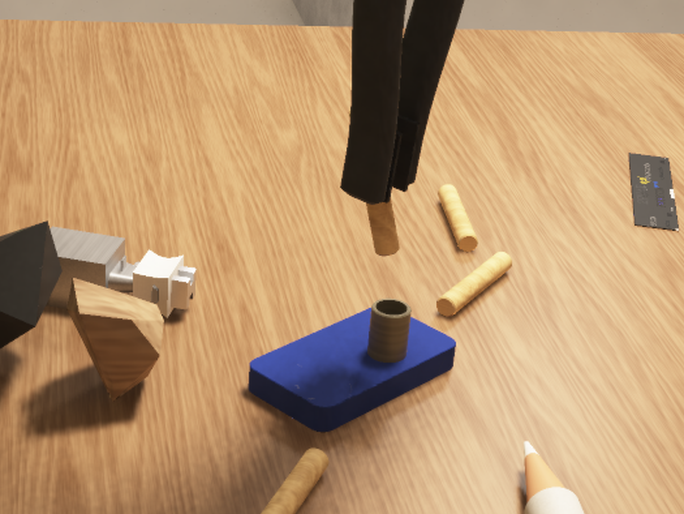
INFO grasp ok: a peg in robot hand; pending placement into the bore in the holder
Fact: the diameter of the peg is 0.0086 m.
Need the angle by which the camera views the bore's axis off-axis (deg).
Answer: 62
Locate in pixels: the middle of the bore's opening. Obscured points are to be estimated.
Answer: (391,307)
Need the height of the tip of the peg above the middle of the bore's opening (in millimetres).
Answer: 24
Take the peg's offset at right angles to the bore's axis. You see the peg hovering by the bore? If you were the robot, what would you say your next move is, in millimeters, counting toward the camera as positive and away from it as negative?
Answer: -5 mm
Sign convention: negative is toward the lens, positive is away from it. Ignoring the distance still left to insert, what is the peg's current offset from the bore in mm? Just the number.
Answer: -5
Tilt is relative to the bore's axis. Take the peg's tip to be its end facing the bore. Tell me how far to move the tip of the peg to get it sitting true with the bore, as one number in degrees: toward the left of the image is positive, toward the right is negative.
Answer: 15°
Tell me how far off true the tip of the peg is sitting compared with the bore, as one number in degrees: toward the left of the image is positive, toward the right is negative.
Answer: -15°
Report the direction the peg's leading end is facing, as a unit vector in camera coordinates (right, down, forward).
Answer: [0.16, 0.88, 0.46]
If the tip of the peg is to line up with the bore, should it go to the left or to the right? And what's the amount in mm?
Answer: 3 mm right
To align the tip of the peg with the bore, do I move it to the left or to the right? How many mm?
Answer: 3 mm right
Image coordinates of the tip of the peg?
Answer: (387,251)
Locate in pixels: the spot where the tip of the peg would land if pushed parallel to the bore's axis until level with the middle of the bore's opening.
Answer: (381,313)
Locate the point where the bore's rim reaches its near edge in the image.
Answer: (390,314)
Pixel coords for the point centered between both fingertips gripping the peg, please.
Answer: (377,189)
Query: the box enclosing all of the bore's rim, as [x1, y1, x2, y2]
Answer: [375, 299, 407, 315]
